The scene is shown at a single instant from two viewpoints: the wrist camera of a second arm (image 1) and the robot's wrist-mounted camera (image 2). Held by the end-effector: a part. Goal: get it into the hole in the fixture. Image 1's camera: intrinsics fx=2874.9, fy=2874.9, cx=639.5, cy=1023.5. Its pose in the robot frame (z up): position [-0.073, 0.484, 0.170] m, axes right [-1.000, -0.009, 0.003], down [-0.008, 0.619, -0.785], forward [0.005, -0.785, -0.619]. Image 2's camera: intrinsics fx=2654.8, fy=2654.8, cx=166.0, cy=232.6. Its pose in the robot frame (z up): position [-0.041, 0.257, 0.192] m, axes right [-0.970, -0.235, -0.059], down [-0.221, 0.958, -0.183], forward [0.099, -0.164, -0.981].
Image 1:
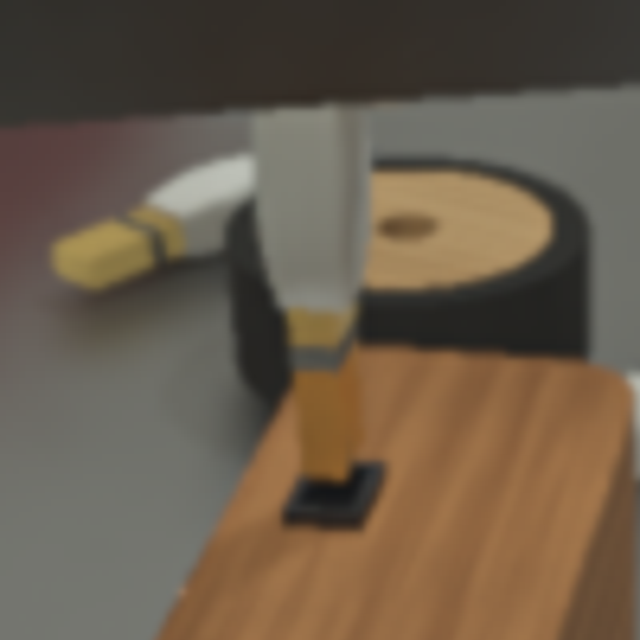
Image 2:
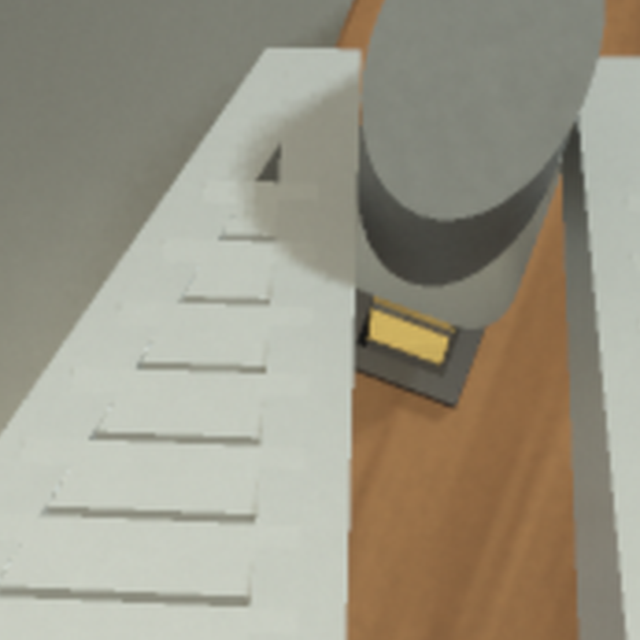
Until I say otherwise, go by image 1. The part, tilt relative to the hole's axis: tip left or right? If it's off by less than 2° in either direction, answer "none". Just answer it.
none

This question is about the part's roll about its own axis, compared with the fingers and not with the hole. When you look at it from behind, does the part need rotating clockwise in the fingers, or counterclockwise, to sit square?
counterclockwise

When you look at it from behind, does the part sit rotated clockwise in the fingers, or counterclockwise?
clockwise

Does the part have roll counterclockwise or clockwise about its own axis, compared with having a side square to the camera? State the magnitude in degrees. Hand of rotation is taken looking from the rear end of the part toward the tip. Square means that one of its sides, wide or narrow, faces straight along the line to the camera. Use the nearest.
Can't tell exactly from this view: somewhere between 32° clockwise and 5° counterclockwise. A closer look or another angle would help.

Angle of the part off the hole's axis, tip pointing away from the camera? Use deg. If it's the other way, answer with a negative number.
0

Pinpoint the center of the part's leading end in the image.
(333, 459)

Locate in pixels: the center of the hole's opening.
(334, 485)

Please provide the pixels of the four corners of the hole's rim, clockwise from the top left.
(317, 462), (371, 466), (351, 509), (296, 505)

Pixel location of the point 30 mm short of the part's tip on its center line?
(312, 159)

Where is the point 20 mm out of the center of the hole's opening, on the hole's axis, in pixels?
(320, 292)

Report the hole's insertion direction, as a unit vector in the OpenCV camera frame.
[0.00, 0.79, 0.62]

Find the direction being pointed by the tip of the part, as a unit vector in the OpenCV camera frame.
[0.00, 0.79, 0.62]

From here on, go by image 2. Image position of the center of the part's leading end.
(428, 289)

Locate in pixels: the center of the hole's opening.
(426, 290)

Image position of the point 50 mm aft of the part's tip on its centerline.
(476, 82)

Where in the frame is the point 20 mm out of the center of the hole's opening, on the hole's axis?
(440, 227)

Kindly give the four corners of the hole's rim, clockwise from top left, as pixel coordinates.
(409, 204), (496, 236), (443, 377), (355, 344)

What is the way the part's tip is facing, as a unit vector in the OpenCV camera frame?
[0.06, 0.18, 0.98]

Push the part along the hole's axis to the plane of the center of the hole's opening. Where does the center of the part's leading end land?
(426, 297)

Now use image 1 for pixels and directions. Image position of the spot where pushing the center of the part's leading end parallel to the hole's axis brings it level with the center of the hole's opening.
(335, 487)
